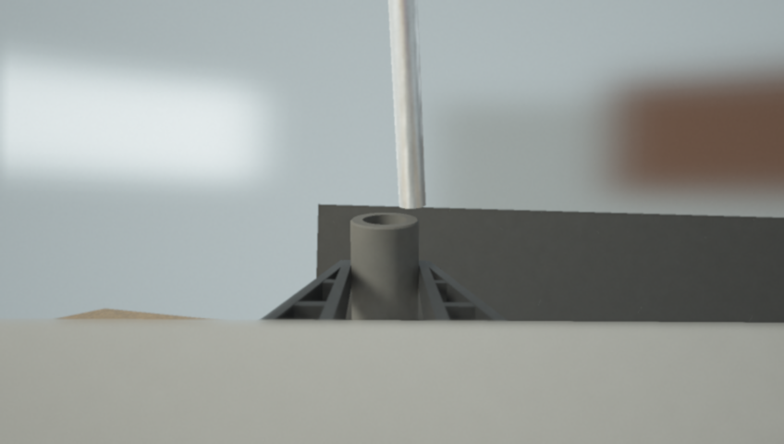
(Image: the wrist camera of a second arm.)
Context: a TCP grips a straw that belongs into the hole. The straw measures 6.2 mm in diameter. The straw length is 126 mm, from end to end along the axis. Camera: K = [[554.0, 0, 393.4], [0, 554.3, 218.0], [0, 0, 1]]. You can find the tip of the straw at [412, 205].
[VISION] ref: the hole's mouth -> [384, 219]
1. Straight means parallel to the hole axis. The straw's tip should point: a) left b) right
a
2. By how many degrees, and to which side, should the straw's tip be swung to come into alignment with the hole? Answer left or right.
3.1 degrees, left
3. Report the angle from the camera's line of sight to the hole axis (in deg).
77.1 degrees
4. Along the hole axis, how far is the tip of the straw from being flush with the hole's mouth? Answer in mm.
3.2 mm
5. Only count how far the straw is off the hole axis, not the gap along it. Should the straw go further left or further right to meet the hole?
left
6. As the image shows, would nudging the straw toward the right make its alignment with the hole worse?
Yes
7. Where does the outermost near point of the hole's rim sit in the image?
[384, 224]
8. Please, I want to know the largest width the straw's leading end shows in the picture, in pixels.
27 px
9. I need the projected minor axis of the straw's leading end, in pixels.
7 px
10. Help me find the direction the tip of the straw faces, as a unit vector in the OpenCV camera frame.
[0.05, 0.96, 0.27]
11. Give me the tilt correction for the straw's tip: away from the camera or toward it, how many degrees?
Toward the camera, 2.6°
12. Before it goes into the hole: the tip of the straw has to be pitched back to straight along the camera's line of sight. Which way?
Toward the lens
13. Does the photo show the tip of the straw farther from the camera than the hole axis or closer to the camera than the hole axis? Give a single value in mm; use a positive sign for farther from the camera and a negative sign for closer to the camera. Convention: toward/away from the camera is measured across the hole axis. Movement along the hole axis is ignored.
1.0
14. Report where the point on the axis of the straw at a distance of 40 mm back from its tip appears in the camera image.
[404, 22]
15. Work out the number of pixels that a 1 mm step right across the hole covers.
4.3
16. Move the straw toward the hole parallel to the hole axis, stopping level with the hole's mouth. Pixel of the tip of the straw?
[412, 218]
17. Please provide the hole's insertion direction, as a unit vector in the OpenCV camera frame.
[0.00, 0.98, 0.22]
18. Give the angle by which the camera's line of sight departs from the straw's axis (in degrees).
75.9 degrees
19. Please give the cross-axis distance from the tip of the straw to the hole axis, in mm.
6.5 mm
